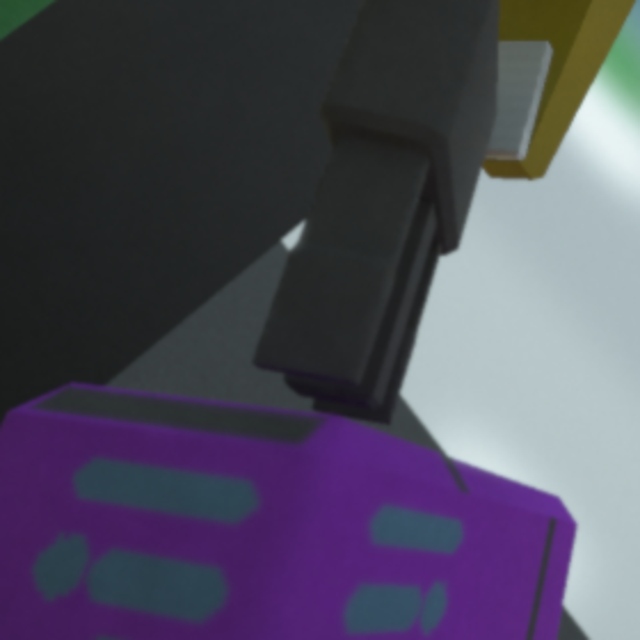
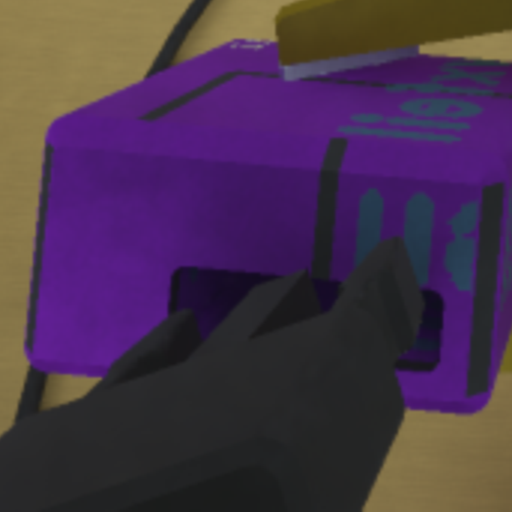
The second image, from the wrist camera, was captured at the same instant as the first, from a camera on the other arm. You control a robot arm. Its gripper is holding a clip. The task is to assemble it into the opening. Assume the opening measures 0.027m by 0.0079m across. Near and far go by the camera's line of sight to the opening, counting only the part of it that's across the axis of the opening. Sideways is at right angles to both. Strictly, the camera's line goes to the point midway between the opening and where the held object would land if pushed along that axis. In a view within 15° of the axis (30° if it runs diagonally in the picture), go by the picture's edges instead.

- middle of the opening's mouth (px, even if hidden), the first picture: (297, 437)
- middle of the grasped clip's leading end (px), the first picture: (332, 398)
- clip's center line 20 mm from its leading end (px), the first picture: (401, 188)
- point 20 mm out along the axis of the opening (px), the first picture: (371, 220)
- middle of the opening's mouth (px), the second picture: (304, 319)
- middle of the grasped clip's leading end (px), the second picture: (295, 312)
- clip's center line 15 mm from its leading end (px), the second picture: (228, 396)
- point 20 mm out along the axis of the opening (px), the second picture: (215, 435)
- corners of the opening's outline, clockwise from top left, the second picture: (171, 264), (445, 291), (438, 374), (164, 347)
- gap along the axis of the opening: 3.4 mm
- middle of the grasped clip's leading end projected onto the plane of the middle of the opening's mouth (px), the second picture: (307, 296)
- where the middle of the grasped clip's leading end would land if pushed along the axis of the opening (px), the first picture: (318, 439)

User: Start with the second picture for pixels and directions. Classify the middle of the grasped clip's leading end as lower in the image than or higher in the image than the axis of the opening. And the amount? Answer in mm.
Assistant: 2.1 mm higher

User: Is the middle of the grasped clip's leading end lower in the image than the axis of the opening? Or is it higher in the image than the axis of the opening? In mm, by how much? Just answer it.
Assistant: 2.1 mm higher

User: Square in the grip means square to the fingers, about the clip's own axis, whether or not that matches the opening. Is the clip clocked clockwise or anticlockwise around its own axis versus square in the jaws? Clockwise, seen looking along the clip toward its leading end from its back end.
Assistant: anticlockwise

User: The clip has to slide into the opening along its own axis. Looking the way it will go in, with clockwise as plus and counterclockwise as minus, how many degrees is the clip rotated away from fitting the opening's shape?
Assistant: -24°

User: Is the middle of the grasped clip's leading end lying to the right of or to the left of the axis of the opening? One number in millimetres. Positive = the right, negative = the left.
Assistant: +0.3
